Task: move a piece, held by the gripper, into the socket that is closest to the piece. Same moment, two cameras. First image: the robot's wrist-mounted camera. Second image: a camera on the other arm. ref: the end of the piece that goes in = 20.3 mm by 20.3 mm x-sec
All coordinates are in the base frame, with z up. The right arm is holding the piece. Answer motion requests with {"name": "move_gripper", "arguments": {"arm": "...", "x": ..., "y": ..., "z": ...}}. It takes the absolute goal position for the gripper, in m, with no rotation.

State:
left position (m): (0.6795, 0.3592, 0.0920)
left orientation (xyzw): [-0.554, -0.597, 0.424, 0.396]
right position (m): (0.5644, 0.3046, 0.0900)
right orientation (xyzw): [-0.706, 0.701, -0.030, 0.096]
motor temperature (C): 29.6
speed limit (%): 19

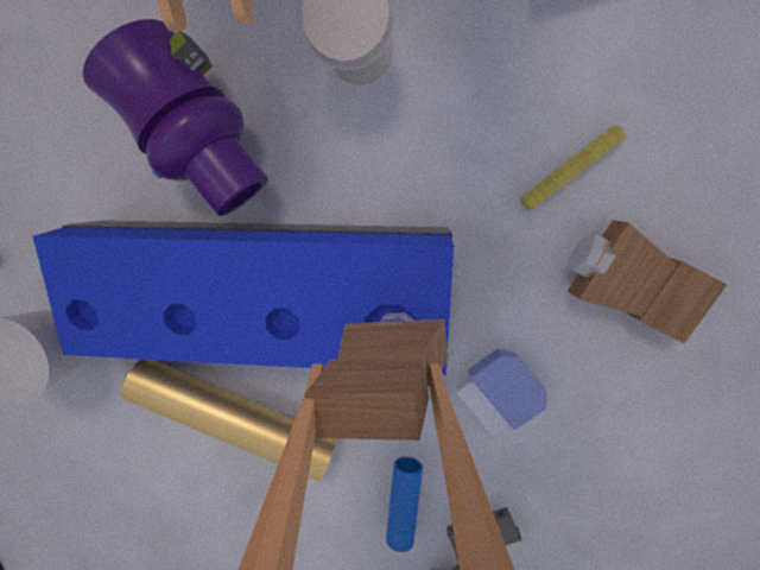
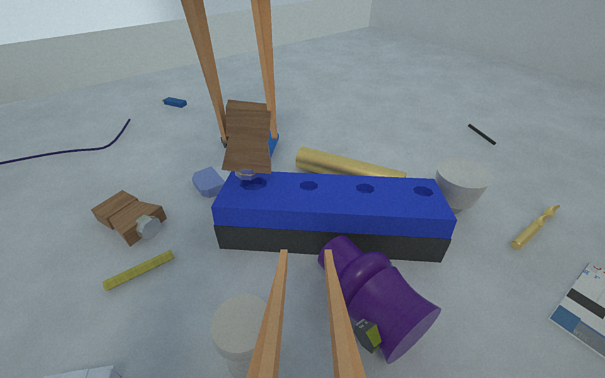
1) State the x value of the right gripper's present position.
0.5644 m

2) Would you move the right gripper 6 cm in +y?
{"name": "move_gripper", "arguments": {"arm": "right", "x": 0.5644, "y": 0.3646, "z": 0.0900}}
